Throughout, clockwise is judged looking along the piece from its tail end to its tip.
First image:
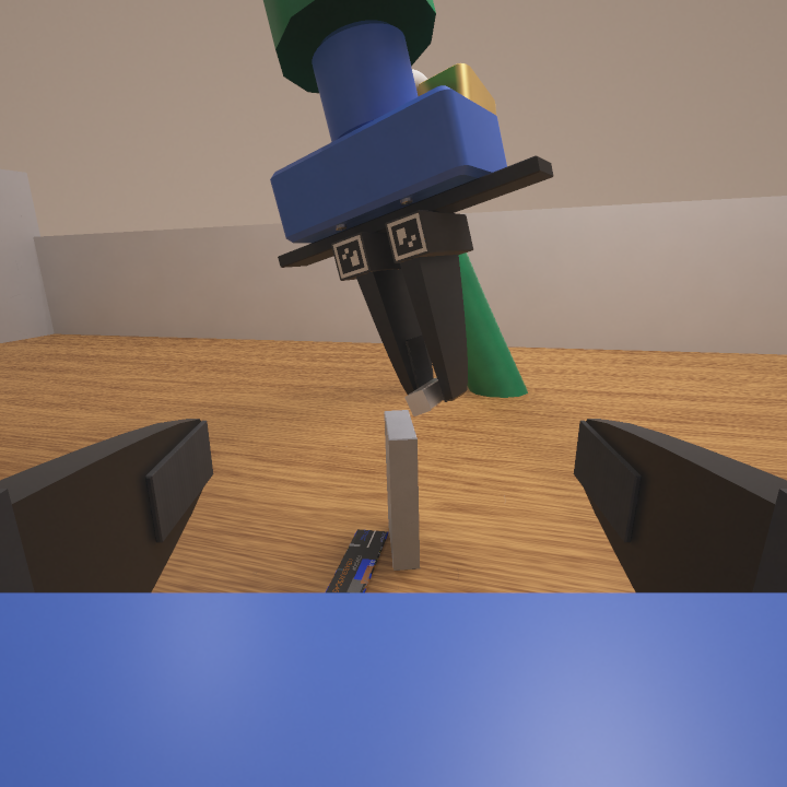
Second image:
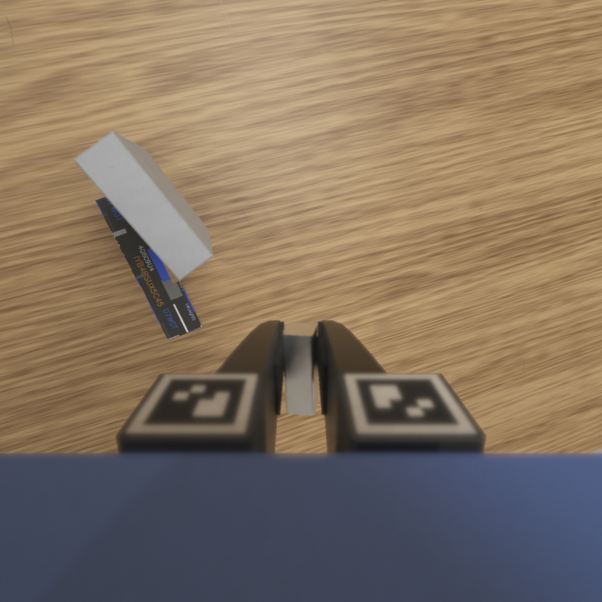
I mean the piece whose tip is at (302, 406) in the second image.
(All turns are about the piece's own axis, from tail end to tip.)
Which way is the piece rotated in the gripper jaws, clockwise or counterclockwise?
Clockwise
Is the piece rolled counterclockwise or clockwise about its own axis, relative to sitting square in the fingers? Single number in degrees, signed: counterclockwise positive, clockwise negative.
-12
